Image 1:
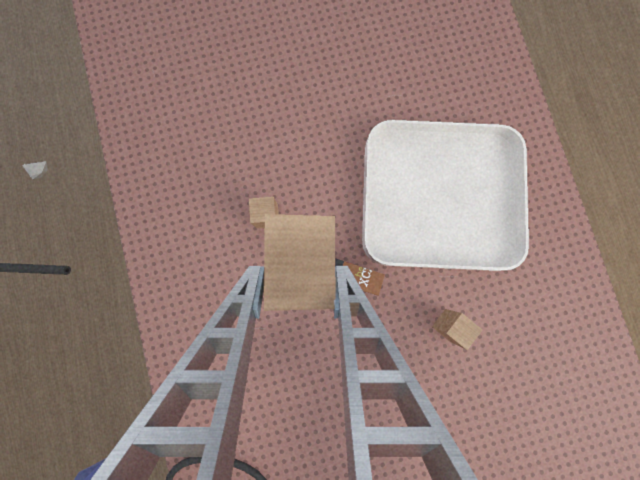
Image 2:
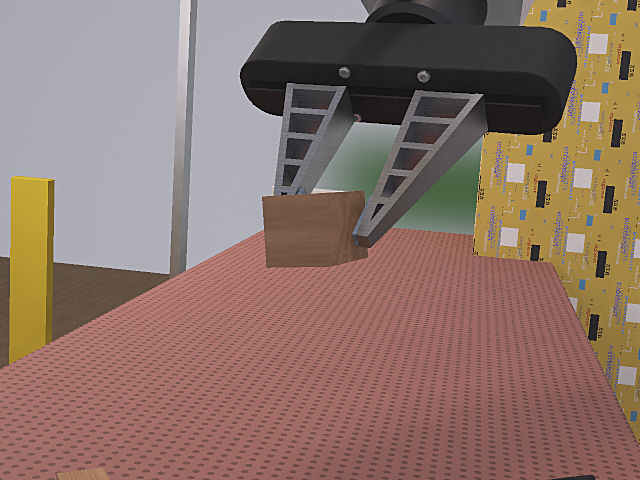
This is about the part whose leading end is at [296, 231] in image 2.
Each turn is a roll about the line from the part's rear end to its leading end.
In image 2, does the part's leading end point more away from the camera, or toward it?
toward
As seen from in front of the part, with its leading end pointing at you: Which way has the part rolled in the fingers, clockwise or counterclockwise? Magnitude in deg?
counterclockwise, 8.9°
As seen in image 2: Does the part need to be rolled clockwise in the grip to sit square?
yes
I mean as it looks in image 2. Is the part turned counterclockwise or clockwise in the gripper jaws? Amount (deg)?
counterclockwise, 8.9°
